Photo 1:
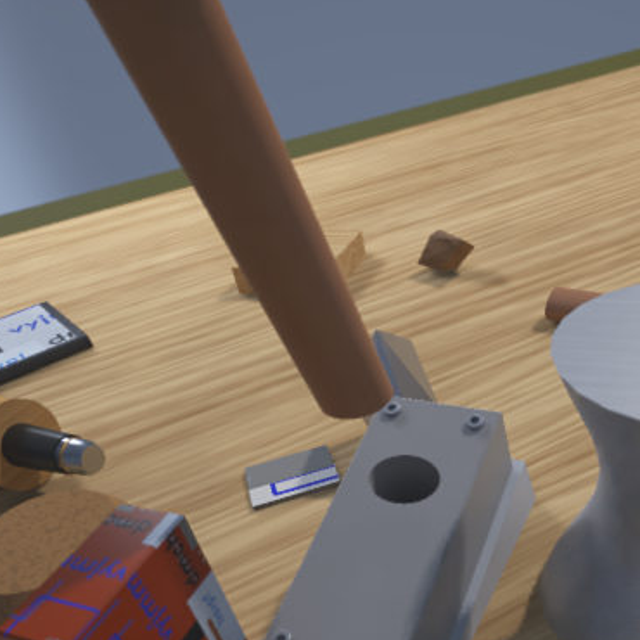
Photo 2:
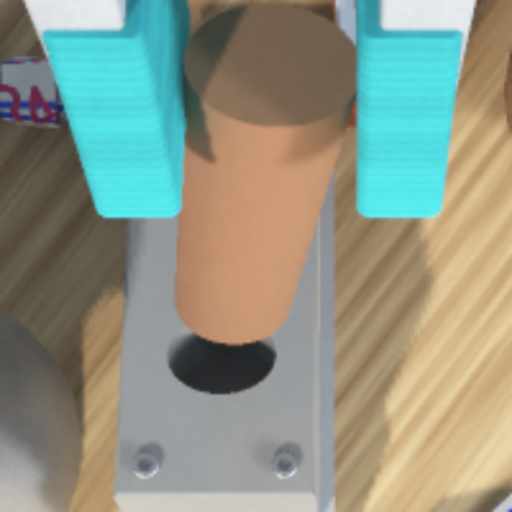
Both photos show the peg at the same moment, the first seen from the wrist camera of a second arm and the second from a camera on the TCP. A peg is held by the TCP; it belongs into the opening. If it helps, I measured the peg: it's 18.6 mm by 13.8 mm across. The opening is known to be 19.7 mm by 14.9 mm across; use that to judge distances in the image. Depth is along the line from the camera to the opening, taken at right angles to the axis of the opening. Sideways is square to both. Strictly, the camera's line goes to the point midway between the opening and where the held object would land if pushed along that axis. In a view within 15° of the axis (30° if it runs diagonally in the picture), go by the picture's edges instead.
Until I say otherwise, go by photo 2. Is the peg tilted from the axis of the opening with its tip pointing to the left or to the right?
Left
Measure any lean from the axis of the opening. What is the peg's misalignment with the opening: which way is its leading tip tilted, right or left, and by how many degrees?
Left, 5 degrees
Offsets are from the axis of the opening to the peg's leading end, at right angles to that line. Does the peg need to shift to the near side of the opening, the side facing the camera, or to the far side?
far
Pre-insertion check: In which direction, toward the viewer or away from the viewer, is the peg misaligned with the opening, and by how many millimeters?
Toward the viewer, 2 mm
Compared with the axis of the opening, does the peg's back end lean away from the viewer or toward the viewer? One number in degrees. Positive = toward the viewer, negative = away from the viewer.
+6
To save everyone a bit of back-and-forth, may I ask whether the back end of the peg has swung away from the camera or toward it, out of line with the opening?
Toward
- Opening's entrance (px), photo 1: (403, 478)
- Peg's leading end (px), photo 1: (355, 397)
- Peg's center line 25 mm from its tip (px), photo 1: (306, 301)
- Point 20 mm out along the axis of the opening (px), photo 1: (382, 430)
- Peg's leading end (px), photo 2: (232, 302)
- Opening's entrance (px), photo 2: (221, 354)
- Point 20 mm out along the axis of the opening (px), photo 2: (212, 316)
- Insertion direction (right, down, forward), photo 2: [0.00, 0.33, 0.94]
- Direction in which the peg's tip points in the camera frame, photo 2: [-0.12, 0.24, 0.96]
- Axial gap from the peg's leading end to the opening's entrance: 29 mm
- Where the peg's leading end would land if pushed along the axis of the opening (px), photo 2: (244, 360)
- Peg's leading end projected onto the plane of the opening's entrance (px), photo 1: (391, 472)
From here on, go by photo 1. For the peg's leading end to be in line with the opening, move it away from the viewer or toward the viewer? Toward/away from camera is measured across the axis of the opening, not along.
Toward
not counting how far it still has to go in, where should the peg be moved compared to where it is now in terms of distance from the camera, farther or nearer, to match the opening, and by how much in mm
nearer, 4 mm
